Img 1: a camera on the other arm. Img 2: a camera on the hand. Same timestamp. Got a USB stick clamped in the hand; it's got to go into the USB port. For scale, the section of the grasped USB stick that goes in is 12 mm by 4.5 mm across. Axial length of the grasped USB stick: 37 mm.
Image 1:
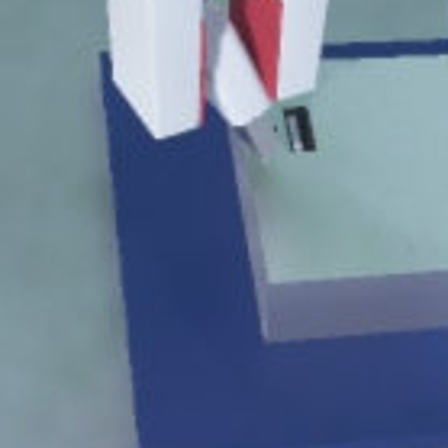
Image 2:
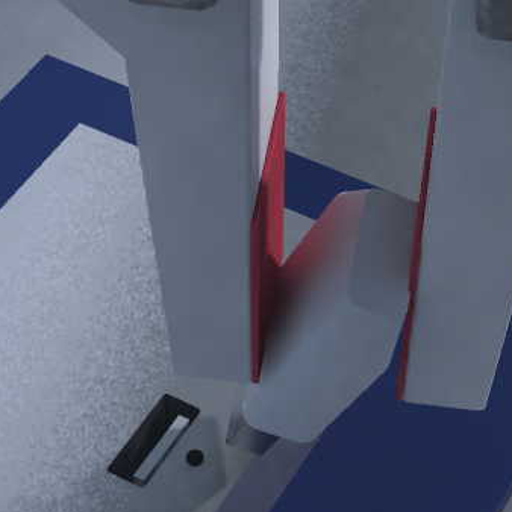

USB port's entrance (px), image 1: [299, 129]
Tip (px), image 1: [259, 140]
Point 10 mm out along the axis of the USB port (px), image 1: [302, 89]
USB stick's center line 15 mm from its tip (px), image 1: [228, 83]
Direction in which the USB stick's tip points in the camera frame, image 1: [0.26, 0.67, 0.69]
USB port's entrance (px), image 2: [154, 439]
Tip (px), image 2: [253, 401]
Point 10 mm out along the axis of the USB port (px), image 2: [149, 384]
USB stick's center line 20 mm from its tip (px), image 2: [318, 328]
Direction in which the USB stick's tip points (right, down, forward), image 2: [-0.32, 0.33, 0.89]
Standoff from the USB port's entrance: 0.0044 m
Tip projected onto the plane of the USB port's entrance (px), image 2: [253, 425]
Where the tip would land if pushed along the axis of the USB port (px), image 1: [258, 158]

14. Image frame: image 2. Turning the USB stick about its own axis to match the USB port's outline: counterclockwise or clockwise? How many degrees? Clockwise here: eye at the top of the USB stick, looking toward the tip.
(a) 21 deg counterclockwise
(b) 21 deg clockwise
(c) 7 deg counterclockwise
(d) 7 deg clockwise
b

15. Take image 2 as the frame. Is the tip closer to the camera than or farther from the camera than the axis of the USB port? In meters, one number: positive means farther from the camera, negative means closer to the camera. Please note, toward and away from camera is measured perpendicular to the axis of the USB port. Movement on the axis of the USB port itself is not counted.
0.0013

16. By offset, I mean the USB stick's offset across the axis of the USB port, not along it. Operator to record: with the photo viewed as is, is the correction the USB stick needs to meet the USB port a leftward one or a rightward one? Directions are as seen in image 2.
Leftward

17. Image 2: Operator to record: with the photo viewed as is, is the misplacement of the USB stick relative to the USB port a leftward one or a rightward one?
Rightward

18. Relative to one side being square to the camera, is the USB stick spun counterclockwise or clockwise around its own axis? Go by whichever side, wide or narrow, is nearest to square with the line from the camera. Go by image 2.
Counterclockwise

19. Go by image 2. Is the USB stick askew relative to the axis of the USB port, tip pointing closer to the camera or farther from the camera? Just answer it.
Farther

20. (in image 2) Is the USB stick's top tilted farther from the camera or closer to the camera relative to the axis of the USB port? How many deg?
16 deg closer

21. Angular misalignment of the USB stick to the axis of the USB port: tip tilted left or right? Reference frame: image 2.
Left

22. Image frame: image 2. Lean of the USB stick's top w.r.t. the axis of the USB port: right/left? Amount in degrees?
18 deg right

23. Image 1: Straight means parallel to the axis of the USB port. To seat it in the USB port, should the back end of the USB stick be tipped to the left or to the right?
right

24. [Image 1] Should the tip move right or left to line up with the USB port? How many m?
0.0071 m right

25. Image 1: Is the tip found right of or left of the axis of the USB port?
Left
